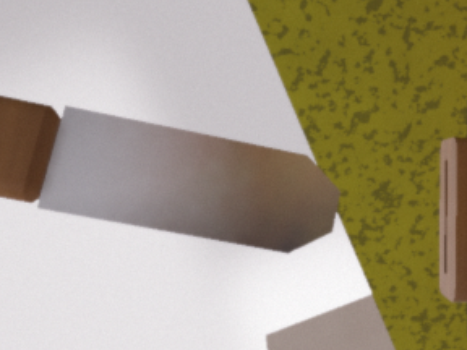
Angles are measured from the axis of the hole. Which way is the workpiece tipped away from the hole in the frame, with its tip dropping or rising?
dropping

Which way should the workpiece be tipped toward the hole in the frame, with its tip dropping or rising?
rising

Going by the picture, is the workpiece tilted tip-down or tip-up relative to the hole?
tip-down

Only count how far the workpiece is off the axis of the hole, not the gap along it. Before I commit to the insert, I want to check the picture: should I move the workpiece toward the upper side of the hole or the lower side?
Move it toward the lower side in the picture.

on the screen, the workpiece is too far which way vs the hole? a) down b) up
b

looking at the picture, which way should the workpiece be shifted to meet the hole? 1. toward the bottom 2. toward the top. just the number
1

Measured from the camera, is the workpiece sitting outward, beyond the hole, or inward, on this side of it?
Outward

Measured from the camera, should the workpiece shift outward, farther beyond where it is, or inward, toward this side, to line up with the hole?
Inward
